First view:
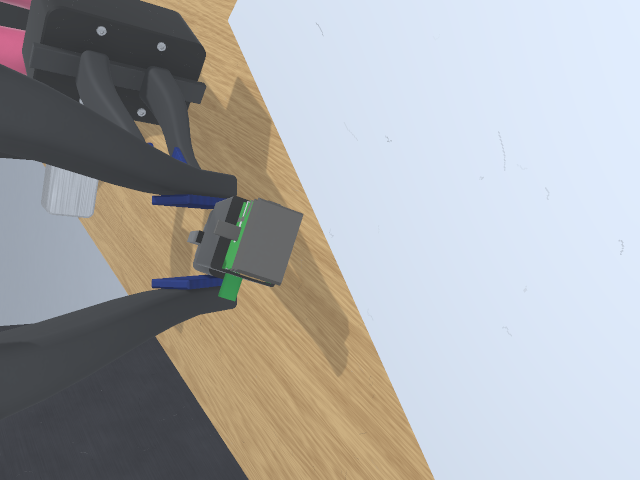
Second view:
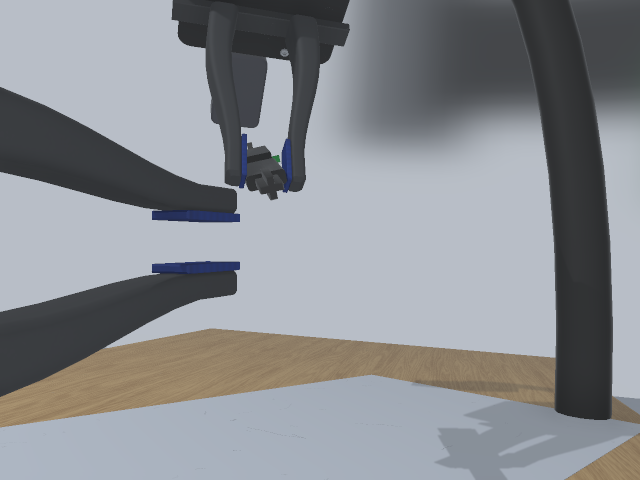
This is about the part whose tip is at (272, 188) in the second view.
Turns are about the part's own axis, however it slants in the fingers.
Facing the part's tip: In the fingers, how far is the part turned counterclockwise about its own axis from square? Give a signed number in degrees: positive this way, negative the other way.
18.5
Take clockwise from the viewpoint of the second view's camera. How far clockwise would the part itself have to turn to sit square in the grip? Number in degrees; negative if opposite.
18.5
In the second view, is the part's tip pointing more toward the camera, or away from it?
toward
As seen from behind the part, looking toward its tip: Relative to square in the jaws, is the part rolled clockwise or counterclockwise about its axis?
clockwise
